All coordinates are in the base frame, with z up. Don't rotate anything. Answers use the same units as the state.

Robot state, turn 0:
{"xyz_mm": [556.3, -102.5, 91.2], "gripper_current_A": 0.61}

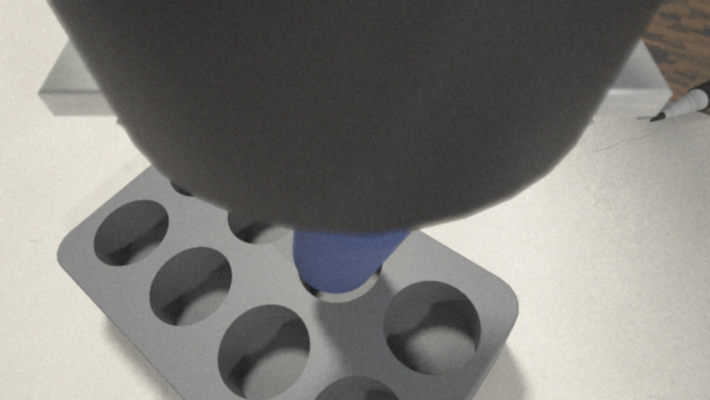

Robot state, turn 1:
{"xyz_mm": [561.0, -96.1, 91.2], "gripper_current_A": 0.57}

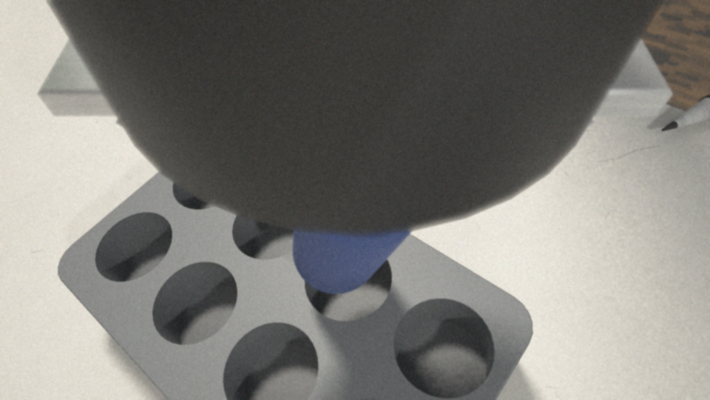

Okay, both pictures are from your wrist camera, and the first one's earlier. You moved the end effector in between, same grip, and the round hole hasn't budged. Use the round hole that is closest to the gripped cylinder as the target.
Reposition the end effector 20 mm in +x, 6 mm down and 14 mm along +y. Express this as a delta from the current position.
[20.0, 14.0, -6.0]
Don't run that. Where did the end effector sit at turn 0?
[556.3, -102.5, 91.2]
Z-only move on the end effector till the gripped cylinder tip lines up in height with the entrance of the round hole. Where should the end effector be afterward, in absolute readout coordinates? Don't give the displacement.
[561.0, -96.1, 72.1]
